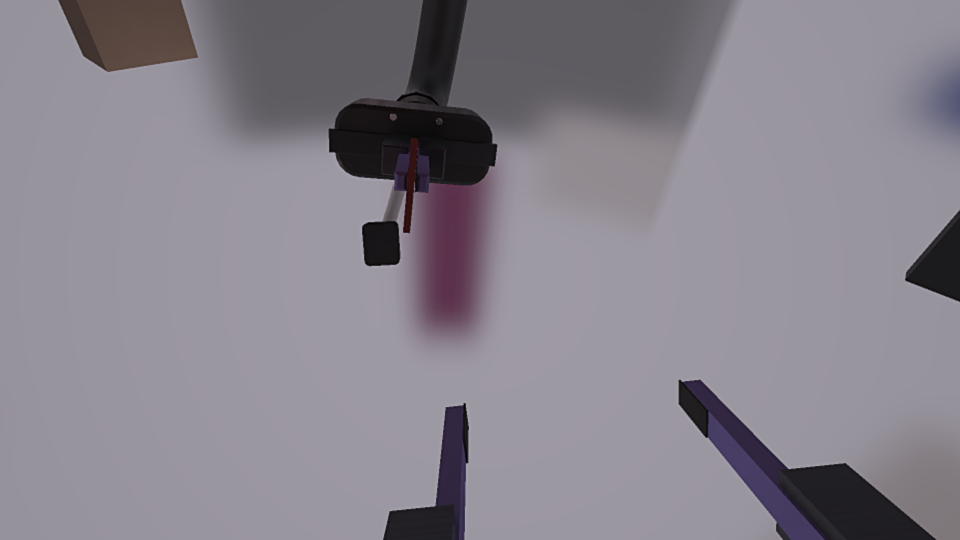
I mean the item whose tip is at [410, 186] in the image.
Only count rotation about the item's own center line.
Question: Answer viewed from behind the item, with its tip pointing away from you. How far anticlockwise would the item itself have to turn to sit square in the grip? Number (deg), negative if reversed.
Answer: -2
